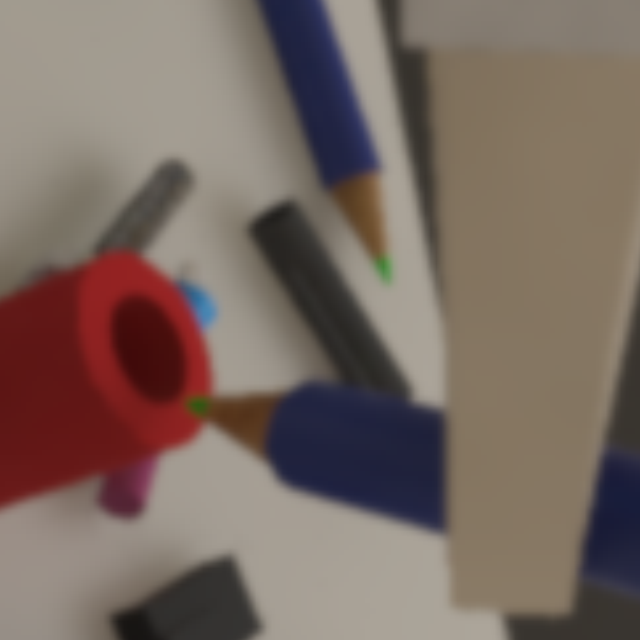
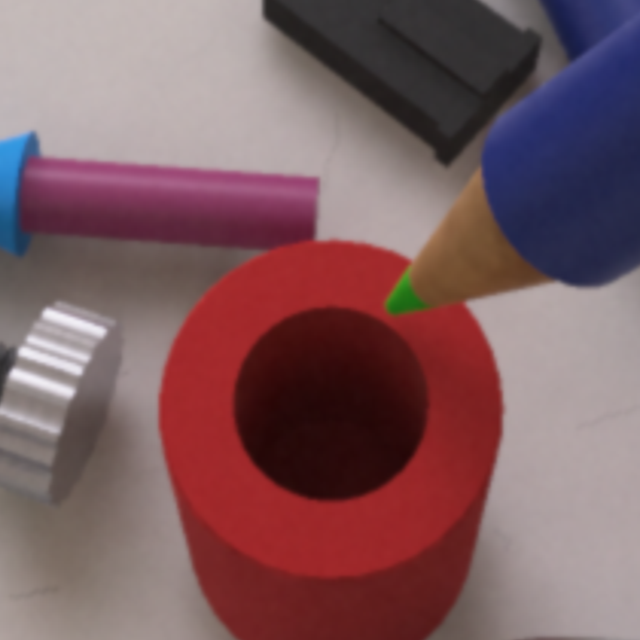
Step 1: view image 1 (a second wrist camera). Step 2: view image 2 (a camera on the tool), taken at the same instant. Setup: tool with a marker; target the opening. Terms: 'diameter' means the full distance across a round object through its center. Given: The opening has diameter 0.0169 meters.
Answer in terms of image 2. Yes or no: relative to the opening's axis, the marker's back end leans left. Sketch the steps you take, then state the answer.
Leading end at (392, 306)
30 mm back along its center line: (596, 171)
If it were straight, that would be at (403, 162)
The difference has a component of 198.0 px right
At about 13.28 px/mm, that's 198.0 / 13.28 = 14.9 mm
Its back end leans asin(14.9 / 30) = 30° that way, so its leading end points left
Answer: No
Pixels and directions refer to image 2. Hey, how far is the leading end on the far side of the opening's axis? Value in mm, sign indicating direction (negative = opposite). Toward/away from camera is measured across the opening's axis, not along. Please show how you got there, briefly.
Image 2: leading end at (392, 306), opening at (331, 401)
Image 1: leading end at (189, 403), opening at (150, 348)
Let g be the gap along the axis, d the offset away from image 2's camera, and s the offset to the right in image 2
s ≈ 5.1 mm
In image 2 it looks 7.9 mm out along the axis: 0.3 g + 0.95 d - 0.05 s = 7.9
In image 1 it looks 2.2 mm out along the axis: 0.82 g + 0.35 d - 0.46 s = 2.2
Solving: g = 2.2 mm, d = 7.9 mm
Answer: 7.9
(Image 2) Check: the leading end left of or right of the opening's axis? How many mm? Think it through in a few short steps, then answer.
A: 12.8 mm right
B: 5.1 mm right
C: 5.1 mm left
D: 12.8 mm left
Leading end at (392, 306), opening at (331, 401)
Gap along the axis ≈ 2.1 mm
Pushed straight in, it lands at (392, 315)
Its miss has a component of 58.1 px right
Scale that way ≈ 11.44 px/mm
Offset = 58.1 / 11.44 = 5.1 mm
Answer: B
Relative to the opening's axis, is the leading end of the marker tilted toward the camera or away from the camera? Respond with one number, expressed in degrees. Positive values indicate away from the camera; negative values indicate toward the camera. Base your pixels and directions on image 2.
-4
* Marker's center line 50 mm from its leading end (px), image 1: (442, 471)
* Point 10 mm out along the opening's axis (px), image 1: (204, 327)
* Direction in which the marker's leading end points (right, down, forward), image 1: [-0.74, -0.18, 0.65]
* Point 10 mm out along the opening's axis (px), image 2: (330, 362)
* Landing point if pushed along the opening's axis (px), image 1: (177, 407)
